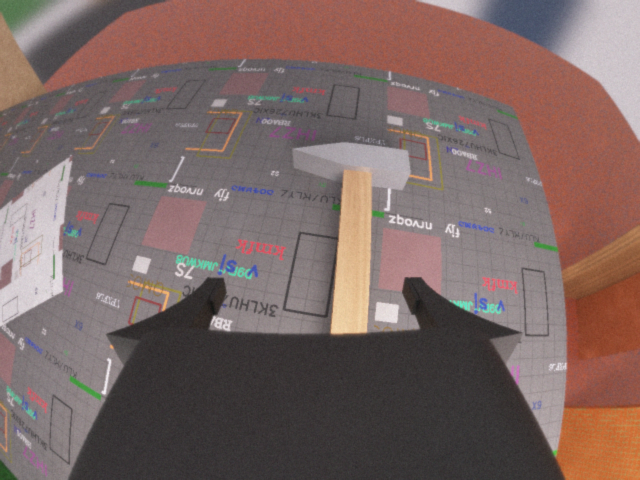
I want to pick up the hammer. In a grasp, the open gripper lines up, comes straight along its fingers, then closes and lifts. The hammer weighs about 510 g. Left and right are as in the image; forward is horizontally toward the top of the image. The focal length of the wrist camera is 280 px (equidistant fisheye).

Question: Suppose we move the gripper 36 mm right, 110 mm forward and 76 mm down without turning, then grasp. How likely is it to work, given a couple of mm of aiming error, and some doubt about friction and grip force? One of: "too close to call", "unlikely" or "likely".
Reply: likely

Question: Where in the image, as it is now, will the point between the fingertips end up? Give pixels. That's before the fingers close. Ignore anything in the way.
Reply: (357, 184)

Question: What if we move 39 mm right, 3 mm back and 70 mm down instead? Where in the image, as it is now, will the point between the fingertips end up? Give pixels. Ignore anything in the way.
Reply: (371, 316)

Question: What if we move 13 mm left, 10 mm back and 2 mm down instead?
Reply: (285, 309)

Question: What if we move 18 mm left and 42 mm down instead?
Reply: (283, 304)

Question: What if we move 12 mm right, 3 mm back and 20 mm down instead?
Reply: (338, 303)
